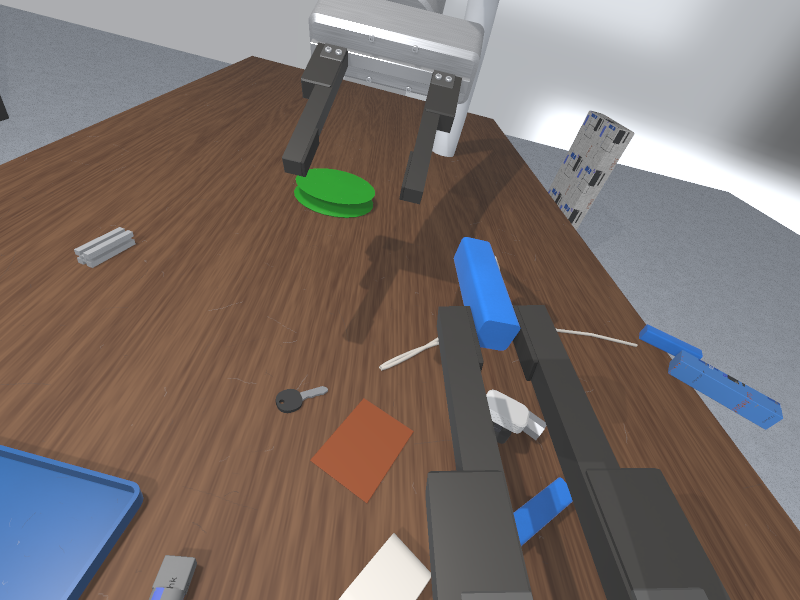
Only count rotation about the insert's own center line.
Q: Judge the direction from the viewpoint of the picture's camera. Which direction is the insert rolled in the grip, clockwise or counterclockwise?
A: clockwise
